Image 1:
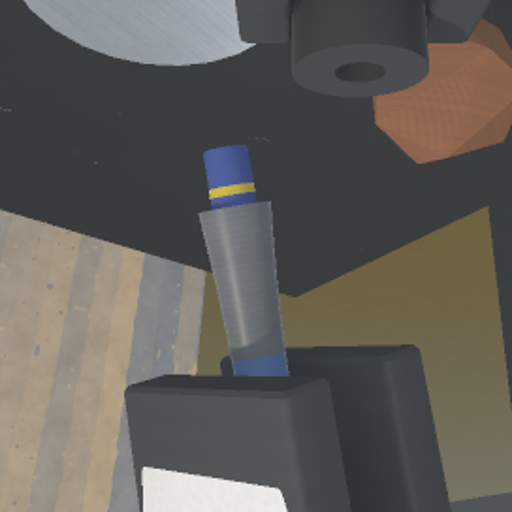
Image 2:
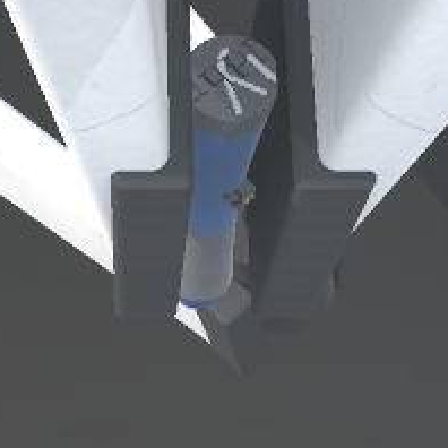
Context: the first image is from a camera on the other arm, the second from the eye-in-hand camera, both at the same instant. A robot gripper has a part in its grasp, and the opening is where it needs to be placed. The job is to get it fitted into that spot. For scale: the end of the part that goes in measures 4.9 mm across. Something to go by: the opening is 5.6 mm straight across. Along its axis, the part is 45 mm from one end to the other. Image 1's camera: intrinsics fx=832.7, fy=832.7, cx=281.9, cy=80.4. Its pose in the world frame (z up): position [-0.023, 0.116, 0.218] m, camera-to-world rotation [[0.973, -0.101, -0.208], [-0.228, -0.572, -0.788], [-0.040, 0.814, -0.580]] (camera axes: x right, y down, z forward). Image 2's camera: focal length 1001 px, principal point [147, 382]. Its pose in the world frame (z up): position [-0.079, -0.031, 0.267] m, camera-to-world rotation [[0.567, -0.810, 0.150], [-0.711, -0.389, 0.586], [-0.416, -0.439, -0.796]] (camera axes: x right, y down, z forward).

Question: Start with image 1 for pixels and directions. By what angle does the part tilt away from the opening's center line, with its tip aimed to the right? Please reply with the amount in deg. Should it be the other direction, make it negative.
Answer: -10
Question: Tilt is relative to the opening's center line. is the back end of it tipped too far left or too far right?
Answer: right
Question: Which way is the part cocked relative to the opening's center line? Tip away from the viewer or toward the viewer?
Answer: Toward
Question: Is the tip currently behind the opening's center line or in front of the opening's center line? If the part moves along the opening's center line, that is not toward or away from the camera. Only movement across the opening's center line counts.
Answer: Behind
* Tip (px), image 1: [225, 148]
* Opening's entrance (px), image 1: [360, 72]
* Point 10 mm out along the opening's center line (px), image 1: [363, 162]
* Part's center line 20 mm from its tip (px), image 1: [255, 335]
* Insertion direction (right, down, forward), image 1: [0.00, -0.93, 0.38]
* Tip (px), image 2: [195, 291]
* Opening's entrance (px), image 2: [263, 215]
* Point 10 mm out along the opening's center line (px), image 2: [251, 176]
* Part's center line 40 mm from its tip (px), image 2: [225, 110]
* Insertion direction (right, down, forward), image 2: [0.25, 0.32, 0.91]
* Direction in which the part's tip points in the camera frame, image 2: [-0.02, 0.29, 0.96]
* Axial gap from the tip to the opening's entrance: 7.0 mm
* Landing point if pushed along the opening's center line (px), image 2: [206, 313]
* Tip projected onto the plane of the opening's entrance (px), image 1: [226, 89]
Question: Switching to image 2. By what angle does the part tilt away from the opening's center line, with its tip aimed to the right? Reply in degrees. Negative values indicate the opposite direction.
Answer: -14
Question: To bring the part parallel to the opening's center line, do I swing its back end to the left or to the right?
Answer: Left
